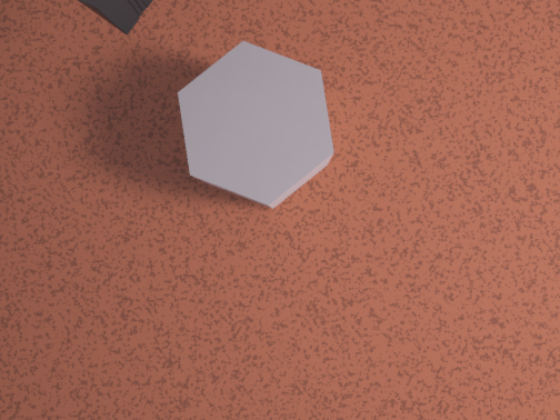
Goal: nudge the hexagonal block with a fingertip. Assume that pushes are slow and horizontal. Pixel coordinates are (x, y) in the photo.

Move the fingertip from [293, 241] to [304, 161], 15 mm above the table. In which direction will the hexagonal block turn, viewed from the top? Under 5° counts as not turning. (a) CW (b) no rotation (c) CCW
c

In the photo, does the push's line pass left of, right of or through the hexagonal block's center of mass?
Right of it

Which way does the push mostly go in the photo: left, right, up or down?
up
